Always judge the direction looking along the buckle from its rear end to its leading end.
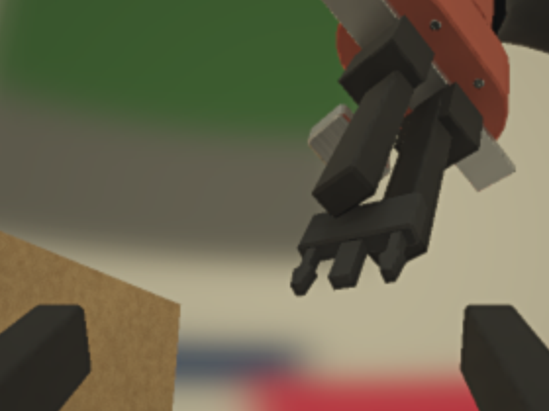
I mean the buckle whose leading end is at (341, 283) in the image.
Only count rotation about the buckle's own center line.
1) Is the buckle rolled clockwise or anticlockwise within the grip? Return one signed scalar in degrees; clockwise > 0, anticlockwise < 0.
-19
